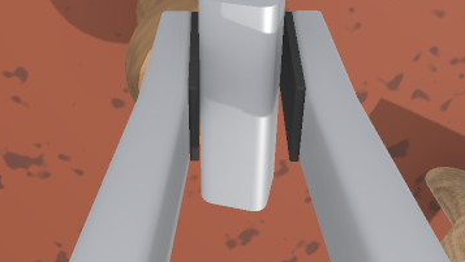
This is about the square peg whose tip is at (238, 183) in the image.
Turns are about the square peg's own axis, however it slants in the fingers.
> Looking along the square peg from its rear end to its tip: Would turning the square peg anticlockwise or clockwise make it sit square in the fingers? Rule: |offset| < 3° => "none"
Anticlockwise
